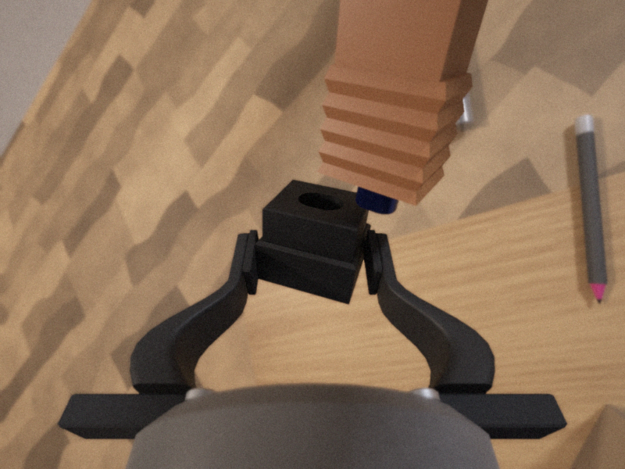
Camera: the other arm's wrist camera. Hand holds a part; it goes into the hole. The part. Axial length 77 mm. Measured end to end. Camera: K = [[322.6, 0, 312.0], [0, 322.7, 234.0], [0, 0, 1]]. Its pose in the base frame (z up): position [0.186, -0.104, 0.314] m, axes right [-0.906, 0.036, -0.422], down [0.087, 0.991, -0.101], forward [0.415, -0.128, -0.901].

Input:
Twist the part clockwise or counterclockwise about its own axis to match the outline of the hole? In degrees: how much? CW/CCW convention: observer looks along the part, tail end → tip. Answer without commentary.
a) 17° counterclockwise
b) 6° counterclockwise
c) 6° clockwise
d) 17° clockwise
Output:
a
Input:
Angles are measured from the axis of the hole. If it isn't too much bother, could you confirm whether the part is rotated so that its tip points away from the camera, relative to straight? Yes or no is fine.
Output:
Yes
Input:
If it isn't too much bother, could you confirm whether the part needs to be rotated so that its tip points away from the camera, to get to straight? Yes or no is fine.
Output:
No
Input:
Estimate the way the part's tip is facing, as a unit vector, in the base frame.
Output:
[0.36, 0.74, -0.57]
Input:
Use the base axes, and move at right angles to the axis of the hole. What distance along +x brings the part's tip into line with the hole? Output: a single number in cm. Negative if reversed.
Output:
1.4
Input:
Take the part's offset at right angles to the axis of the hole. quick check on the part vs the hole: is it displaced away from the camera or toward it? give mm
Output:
toward the camera, 2 mm
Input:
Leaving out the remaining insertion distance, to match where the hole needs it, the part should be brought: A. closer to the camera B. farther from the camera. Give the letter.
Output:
B
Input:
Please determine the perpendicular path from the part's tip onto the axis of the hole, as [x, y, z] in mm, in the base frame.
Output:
[14.0, -4.3, 3.5]
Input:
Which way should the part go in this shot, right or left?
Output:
It should go left.
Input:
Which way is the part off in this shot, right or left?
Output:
It's off to the right.
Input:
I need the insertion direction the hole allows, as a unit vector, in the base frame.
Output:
[0.37, 0.76, -0.53]
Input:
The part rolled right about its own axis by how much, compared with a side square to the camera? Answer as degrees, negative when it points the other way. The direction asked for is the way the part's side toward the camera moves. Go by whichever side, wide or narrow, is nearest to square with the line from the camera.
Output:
-20
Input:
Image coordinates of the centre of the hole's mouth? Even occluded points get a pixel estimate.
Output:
(320, 200)
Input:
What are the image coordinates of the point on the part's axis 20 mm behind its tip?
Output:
(390, 129)
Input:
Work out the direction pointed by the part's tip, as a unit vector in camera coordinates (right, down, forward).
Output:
[-0.06, 0.82, 0.57]
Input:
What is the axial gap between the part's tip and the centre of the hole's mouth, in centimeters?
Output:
0.2
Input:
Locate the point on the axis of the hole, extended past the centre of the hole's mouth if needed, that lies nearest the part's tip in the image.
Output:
(321, 194)
